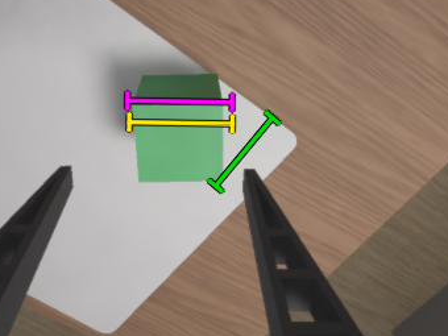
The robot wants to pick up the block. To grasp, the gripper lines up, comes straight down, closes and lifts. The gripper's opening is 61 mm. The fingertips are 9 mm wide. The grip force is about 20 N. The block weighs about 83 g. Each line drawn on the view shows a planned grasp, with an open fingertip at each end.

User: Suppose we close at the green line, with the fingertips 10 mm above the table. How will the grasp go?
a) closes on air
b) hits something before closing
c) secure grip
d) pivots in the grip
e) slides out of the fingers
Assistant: a
